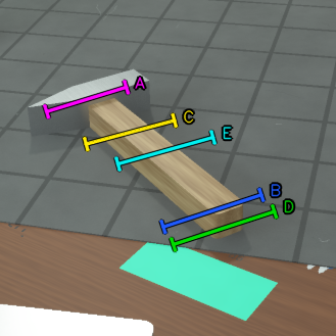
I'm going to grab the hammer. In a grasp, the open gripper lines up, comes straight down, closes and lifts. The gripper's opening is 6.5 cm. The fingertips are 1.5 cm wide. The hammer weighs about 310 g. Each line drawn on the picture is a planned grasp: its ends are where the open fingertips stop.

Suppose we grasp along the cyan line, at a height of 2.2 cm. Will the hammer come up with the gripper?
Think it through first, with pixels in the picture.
Open fingertips: (117, 164) and (212, 137)
Way in: clear.
Between the pads: nothing. They close 0.5 cm short of it.
Answer: No
